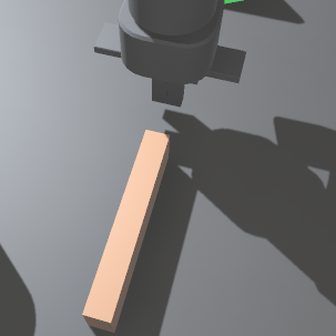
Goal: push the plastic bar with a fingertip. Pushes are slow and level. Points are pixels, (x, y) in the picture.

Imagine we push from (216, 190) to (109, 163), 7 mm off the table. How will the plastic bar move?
It slides, and turns counterclockwise by about 35° (seen from above).
